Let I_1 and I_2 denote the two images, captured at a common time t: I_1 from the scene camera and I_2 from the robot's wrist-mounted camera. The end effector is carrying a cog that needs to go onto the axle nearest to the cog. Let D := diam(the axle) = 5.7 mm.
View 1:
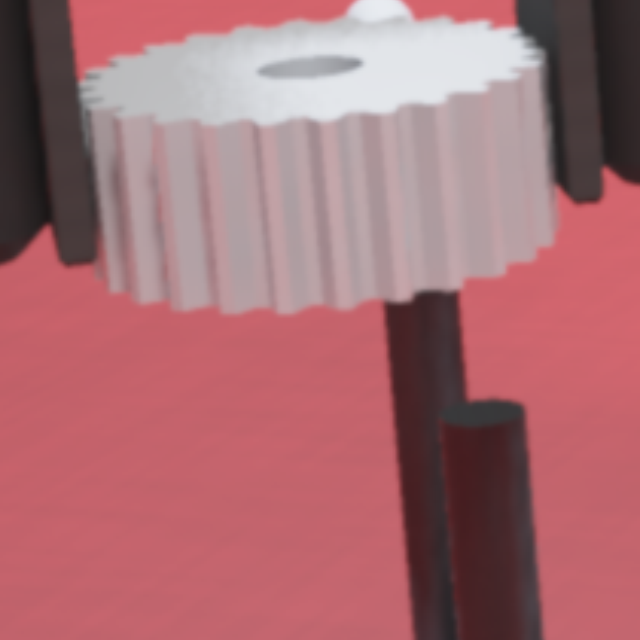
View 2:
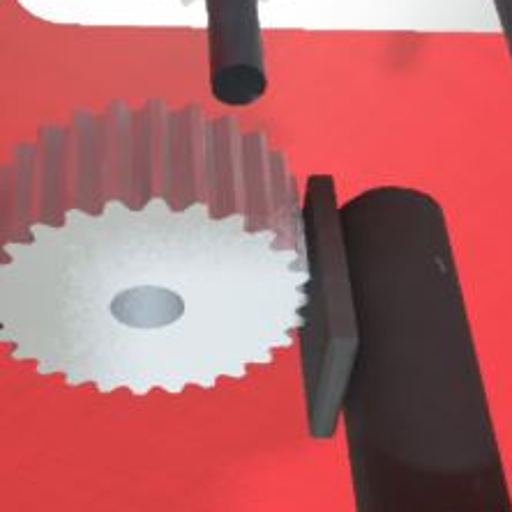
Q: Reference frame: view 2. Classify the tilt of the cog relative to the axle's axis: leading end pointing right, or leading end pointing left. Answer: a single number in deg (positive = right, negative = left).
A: 0
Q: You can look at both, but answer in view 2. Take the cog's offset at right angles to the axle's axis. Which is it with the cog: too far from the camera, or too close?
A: Too far from the camera, 2.9 mm.
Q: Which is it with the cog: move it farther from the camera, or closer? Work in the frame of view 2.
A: Move it closer to the camera, 2.9 mm.
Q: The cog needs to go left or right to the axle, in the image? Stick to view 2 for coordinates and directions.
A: Right
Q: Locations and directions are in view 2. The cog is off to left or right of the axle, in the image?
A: Left
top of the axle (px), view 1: [482, 412]
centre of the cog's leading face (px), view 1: [327, 246]
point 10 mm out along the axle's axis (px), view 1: [470, 263]
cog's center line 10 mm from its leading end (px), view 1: [312, 90]
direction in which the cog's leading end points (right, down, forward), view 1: [0.06, 0.97, 0.25]
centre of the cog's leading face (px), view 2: [146, 209]
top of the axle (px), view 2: [238, 85]
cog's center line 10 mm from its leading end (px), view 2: [147, 294]
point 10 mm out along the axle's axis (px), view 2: [245, 158]
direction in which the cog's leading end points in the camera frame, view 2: [-0.04, -0.77, 0.63]
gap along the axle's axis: 13.3 mm
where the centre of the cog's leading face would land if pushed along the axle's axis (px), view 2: [145, 111]
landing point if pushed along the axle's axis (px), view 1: [346, 447]
